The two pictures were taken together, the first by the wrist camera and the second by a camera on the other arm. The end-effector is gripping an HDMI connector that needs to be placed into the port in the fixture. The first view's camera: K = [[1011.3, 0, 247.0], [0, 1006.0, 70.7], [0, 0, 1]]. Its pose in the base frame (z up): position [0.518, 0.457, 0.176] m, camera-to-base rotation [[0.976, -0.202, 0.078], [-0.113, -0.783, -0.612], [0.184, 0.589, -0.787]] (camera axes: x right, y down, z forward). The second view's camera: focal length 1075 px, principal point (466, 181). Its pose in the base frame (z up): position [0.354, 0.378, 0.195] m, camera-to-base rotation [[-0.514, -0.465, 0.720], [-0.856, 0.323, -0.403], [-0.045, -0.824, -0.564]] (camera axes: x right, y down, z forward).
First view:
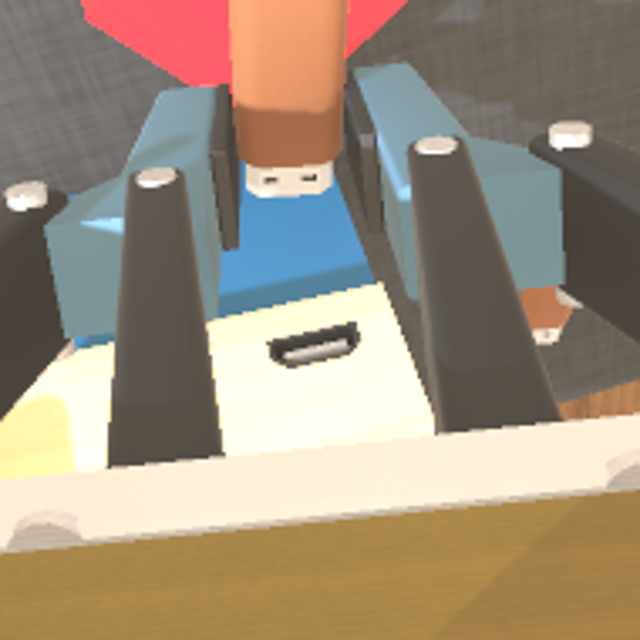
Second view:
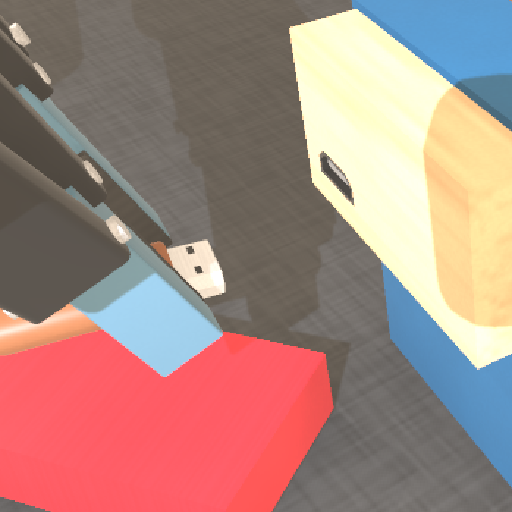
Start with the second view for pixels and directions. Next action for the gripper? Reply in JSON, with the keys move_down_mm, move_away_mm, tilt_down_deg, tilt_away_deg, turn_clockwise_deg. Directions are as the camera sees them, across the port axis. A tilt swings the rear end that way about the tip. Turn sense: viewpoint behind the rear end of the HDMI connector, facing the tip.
{"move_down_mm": -8.6, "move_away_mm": -6.7, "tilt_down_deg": 6, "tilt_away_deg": -1, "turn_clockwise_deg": -8}
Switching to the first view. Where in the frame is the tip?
(288, 186)
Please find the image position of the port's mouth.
(315, 346)
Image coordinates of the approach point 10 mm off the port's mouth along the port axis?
(311, 310)
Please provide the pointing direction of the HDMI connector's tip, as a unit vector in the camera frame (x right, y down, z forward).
[0.03, 0.75, 0.66]
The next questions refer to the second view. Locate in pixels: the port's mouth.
(335, 175)
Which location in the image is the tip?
(215, 262)
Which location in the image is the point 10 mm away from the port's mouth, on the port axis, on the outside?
(292, 190)
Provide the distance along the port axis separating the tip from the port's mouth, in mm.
28.9
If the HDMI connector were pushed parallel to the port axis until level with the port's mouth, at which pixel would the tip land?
(340, 215)
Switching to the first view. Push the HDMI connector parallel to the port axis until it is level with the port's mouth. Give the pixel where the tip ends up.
(302, 298)
